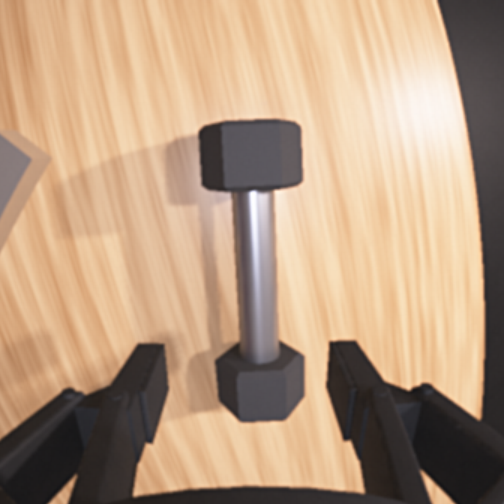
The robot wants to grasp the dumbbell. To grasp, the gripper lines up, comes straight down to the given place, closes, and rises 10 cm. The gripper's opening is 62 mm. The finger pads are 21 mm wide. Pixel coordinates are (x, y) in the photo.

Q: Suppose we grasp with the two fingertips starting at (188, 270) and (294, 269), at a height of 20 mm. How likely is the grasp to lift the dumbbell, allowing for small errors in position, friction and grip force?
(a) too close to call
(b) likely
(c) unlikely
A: b
